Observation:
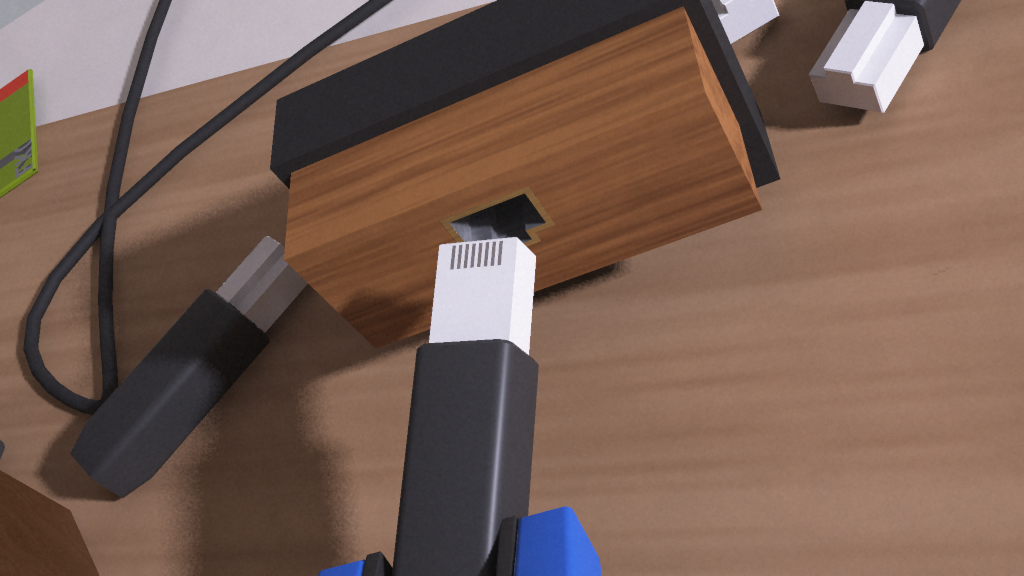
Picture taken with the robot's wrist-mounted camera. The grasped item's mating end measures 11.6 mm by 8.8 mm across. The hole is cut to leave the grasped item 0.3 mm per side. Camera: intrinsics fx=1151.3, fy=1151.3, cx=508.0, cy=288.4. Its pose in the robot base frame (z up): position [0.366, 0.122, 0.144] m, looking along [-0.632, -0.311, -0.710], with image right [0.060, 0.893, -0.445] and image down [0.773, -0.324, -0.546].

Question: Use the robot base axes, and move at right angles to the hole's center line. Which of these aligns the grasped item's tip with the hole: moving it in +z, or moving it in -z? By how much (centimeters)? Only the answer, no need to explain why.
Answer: -z, 0.40 cm
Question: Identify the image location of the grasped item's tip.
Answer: (488, 249)
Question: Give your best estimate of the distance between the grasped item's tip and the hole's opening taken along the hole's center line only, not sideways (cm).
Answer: 0.81 cm
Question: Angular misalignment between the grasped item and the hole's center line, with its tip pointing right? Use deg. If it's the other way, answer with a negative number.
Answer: 8.3
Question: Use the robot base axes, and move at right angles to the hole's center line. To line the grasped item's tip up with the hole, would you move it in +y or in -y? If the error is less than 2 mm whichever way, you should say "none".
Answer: none
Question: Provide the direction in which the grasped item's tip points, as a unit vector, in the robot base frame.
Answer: [-0.94, 0.26, 0.23]
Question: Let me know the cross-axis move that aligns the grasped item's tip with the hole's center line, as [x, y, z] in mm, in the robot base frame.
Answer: [0.0, 0.0, -4.0]
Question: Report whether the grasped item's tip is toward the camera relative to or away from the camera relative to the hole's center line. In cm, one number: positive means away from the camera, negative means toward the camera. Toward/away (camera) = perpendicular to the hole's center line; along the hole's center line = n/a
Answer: -0.36
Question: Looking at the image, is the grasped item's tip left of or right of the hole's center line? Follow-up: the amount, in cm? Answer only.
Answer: Left, 0.16 cm
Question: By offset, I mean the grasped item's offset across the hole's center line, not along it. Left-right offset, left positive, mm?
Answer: 1.6 mm
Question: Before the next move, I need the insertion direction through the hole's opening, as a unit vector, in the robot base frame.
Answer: [-1.00, 0.00, 0.00]
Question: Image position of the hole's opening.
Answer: (497, 222)
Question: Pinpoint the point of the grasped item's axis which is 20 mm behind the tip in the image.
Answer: (475, 390)
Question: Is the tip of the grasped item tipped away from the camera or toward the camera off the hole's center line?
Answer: Toward
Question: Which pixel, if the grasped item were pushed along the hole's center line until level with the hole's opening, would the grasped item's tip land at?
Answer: (485, 206)
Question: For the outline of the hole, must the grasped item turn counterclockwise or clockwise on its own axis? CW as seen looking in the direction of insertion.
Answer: Counterclockwise
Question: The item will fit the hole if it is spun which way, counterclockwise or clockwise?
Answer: counterclockwise
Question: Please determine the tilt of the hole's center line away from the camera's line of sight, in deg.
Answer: 47.5°
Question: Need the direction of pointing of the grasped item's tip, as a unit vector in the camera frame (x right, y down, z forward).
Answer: [0.08, -0.93, 0.35]
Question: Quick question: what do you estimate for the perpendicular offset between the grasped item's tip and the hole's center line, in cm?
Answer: 0.40 cm
